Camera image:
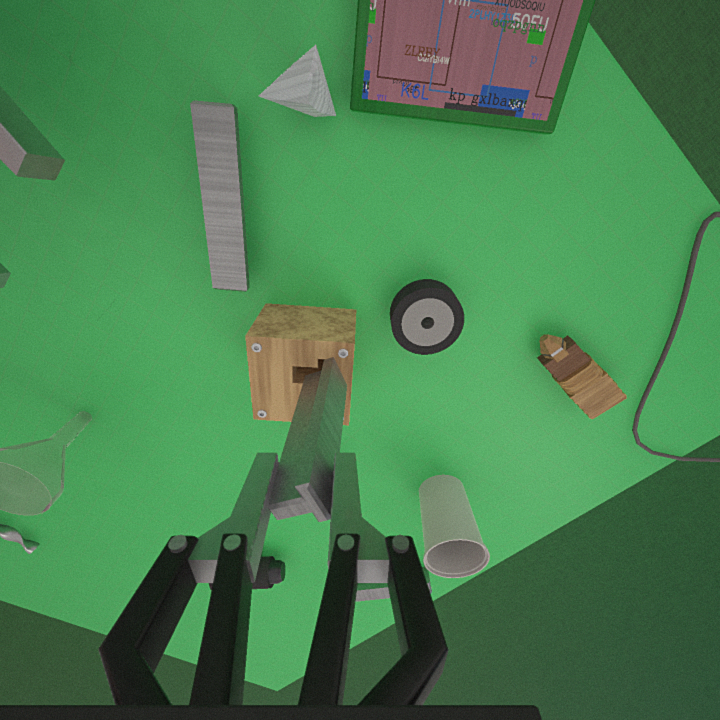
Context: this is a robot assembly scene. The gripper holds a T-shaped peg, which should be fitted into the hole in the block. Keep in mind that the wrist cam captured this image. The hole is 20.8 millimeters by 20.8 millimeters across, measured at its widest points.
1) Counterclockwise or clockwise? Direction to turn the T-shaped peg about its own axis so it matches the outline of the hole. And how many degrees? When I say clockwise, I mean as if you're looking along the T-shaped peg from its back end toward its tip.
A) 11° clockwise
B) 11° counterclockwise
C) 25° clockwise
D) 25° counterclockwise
C

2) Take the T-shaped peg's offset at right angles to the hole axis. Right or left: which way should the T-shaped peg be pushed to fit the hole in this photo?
It should be pushed to the left.

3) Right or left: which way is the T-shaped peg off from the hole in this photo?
It's off to the right.

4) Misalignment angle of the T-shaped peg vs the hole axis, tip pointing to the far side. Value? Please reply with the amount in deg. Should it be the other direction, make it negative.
0

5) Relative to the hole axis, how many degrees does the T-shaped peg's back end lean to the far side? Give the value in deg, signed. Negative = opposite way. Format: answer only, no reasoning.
0

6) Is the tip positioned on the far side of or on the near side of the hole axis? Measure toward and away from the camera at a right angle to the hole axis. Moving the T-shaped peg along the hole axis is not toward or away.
near side

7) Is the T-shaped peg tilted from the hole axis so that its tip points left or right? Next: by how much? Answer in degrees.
right, 1°

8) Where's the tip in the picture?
[324, 375]

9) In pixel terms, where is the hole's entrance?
[312, 376]

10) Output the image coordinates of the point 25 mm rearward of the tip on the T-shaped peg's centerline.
[318, 404]

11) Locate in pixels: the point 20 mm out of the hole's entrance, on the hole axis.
[307, 398]

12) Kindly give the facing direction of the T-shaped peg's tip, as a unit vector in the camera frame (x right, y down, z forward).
[0.04, -0.51, 0.86]

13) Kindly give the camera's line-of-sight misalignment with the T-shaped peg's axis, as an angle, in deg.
33°

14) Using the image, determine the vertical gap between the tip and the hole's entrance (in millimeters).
0.3 mm

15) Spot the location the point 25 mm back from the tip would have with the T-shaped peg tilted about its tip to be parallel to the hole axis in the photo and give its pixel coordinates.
[319, 404]

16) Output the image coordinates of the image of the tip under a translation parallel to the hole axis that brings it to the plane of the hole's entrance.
[324, 374]

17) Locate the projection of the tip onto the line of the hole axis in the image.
[312, 376]

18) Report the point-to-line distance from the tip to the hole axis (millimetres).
6.4 mm
